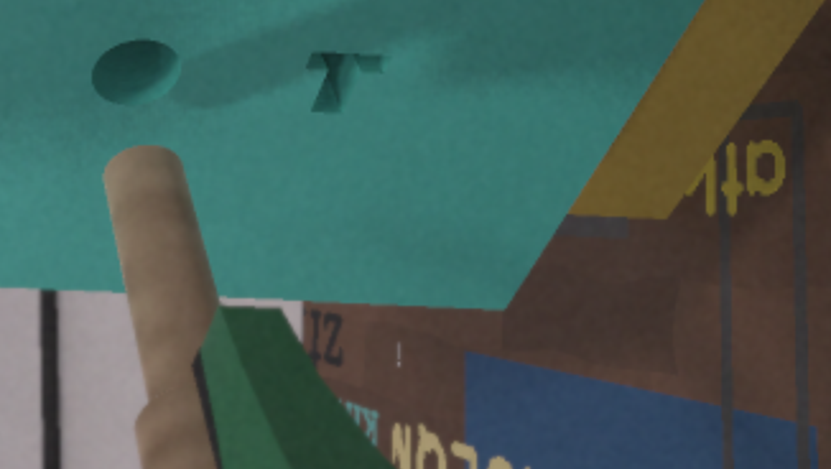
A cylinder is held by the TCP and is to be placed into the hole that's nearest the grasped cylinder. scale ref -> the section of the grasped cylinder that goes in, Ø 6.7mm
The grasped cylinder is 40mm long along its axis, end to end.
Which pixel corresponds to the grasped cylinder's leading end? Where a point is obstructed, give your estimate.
(143,174)

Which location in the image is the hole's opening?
(136,73)

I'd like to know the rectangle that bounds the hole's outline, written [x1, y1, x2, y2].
[91, 39, 180, 105]

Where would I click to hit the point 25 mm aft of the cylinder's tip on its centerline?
(200,419)

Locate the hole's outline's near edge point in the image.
(128,41)

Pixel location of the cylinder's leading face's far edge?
(150,201)

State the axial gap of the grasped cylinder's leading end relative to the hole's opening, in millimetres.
8 mm

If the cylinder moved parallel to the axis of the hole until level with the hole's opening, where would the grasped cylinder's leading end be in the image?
(127,108)

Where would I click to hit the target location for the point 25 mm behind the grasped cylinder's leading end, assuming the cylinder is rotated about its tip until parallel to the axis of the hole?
(204,430)

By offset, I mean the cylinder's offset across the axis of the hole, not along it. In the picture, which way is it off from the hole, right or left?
left

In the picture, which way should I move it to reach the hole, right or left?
right

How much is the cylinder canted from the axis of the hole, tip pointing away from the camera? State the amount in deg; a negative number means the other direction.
3.1

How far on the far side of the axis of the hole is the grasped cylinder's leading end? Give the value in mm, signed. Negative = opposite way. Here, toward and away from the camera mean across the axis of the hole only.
4

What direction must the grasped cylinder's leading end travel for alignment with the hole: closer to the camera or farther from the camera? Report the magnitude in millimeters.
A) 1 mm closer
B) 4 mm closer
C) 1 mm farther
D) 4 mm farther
B
